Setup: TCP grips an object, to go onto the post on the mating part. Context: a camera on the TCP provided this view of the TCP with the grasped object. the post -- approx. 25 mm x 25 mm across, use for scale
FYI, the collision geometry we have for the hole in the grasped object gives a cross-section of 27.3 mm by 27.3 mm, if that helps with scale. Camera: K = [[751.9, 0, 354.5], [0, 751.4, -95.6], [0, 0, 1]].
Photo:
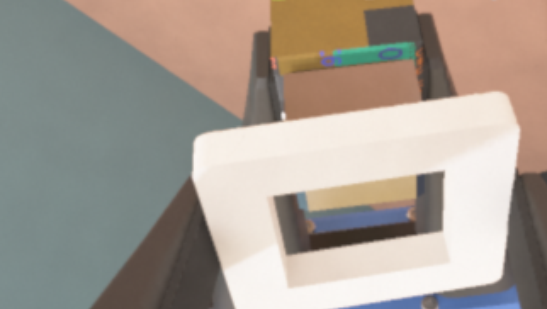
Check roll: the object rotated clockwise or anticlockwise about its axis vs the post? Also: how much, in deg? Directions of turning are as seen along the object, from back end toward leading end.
0 degrees

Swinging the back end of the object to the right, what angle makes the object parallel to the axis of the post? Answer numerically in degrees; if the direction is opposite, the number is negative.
-2

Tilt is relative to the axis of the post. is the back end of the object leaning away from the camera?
no

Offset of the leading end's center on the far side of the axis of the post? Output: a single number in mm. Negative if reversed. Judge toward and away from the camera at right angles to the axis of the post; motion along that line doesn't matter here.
-14.1

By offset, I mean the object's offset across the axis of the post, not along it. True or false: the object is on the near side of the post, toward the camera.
True

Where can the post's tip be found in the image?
(360, 175)

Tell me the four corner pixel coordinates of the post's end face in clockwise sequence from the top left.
(298, 150), (416, 136), (416, 198), (309, 211)

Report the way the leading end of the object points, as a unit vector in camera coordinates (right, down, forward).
[-0.13, -0.60, 0.79]

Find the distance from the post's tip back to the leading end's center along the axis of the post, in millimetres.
12.6 mm

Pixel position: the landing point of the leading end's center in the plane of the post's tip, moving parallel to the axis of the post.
(353, 132)

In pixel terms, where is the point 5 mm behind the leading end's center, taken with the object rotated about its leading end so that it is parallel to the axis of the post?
(364, 229)
